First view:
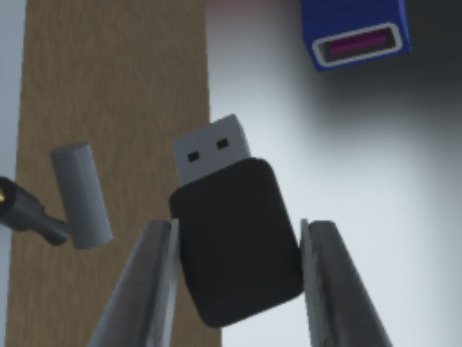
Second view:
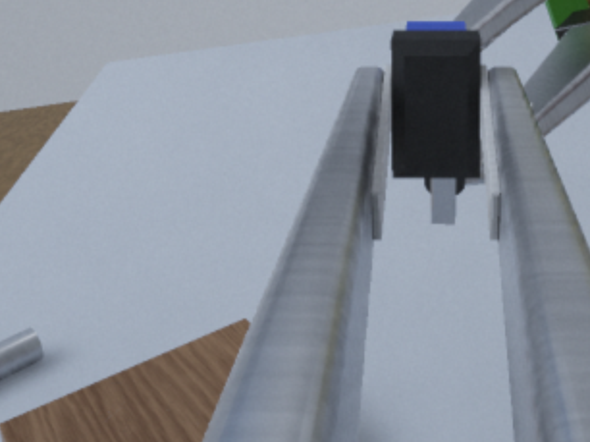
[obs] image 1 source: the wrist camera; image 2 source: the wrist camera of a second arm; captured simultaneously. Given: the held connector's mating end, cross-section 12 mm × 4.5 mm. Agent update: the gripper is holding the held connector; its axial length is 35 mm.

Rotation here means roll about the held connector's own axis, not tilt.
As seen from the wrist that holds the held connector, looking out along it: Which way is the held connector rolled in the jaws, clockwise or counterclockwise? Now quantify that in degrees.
22° counterclockwise
